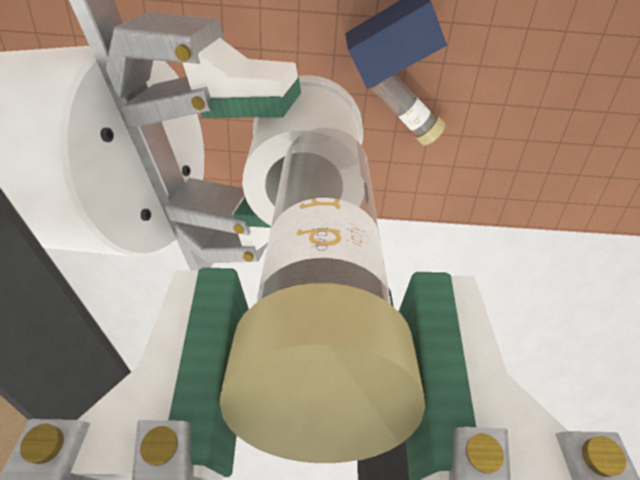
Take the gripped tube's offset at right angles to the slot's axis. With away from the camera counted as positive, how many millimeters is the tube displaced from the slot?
-12.2 mm
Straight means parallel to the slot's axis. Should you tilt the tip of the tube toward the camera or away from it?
toward
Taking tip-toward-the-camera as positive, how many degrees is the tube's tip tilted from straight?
-4 degrees
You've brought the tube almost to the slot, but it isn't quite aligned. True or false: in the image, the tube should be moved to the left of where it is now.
True
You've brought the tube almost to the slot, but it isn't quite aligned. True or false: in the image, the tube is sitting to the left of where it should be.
False
